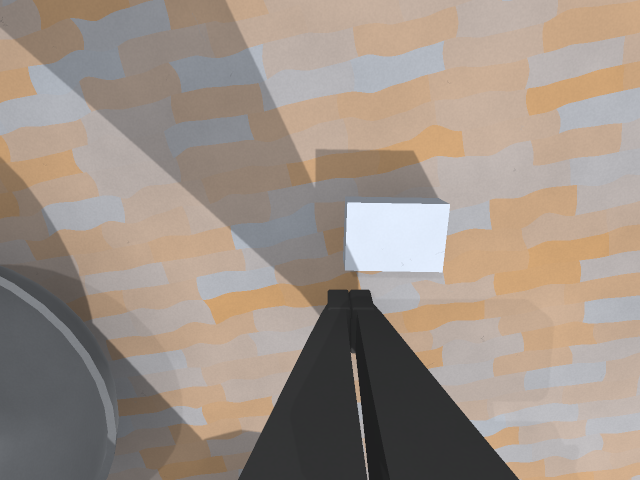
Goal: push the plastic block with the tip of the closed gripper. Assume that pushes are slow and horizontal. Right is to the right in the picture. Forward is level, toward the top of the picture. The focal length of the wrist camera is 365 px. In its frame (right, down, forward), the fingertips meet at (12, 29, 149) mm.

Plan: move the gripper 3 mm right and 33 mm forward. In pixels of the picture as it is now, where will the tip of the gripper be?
(358, 233)

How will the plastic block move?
It slides, and turns clockwise by about 45° (seen from above).

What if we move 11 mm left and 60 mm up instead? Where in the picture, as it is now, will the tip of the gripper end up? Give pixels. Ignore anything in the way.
(320, 420)

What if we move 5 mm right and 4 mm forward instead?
(360, 302)
